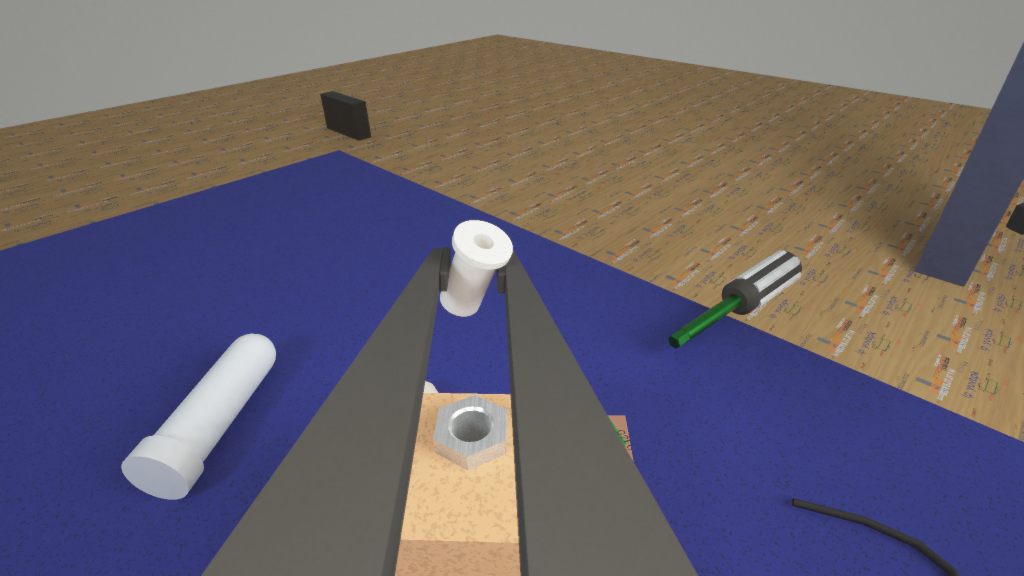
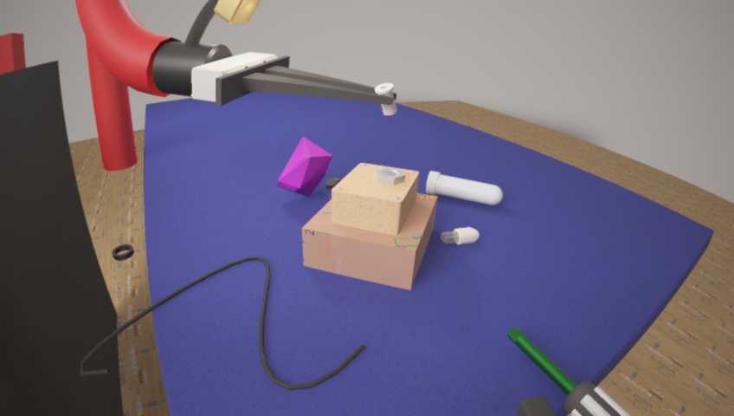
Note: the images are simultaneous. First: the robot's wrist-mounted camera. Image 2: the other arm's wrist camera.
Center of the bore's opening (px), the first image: [471, 423]
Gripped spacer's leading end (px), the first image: [459, 300]
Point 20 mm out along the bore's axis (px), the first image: [467, 381]
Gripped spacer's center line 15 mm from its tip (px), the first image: [474, 264]
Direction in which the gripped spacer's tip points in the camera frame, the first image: [-0.32, 0.65, 0.69]
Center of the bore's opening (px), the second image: [389, 172]
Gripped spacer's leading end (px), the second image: [390, 111]
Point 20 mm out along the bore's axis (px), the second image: [391, 151]
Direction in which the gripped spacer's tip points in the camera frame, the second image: [0.25, 0.73, 0.64]
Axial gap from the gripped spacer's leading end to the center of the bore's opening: 55 mm
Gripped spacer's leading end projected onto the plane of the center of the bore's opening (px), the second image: [386, 172]
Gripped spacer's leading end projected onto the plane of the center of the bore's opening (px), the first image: [470, 431]
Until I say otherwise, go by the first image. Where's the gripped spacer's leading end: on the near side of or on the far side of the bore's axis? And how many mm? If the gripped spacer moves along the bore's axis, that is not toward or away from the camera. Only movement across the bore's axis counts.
3 mm to the near side
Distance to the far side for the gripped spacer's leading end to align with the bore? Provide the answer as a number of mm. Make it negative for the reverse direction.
3
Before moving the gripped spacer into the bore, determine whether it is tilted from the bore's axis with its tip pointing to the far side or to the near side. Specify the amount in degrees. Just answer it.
15° to the far side
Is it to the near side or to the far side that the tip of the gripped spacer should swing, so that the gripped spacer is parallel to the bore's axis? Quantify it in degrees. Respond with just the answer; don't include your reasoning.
15° to the near side
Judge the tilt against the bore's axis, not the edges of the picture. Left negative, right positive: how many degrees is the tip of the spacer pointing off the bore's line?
-18°
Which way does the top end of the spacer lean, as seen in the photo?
Right
